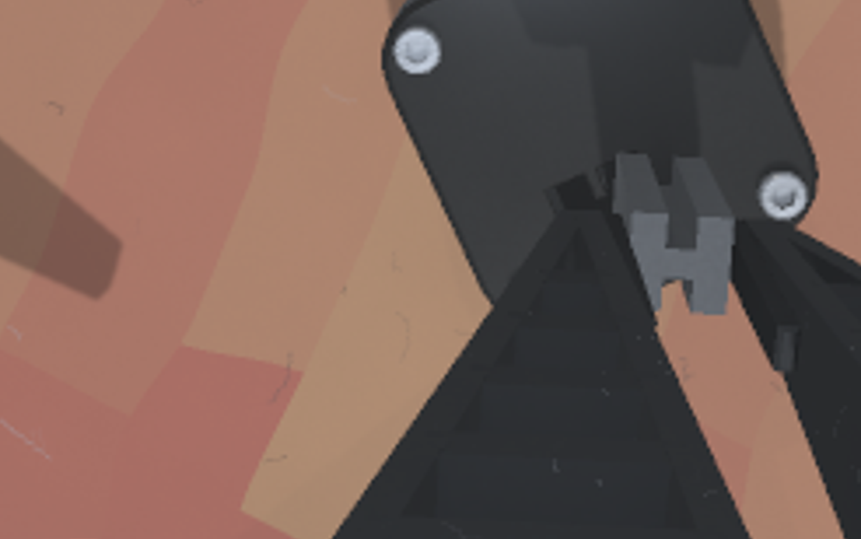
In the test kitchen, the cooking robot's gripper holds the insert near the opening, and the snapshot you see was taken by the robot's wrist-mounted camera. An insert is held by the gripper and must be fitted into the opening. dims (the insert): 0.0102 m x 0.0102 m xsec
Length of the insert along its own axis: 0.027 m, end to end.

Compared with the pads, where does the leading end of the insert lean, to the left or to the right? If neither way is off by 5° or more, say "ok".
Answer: ok
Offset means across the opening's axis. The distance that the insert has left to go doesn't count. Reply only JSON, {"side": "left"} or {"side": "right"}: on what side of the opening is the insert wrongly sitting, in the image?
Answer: {"side": "right"}
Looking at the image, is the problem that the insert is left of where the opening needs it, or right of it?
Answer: It's right of it.
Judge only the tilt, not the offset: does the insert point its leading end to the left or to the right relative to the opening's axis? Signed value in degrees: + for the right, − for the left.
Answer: 0.1
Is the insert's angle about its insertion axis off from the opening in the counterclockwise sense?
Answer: No.
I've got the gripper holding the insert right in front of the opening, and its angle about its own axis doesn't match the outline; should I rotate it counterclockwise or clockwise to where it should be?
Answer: Rotate it 27.5° counterclockwise.
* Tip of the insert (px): (656, 197)
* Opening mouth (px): (609, 214)
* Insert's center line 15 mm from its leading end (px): (668, 232)
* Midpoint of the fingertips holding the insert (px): (669, 234)
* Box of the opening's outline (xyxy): [550, 154, 669, 273]
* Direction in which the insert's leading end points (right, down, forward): [0.07, -0.17, 0.98]
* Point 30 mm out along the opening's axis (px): (626, 294)
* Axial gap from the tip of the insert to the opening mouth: 2.0 mm
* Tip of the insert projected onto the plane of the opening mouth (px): (655, 193)
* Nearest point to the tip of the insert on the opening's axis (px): (610, 218)
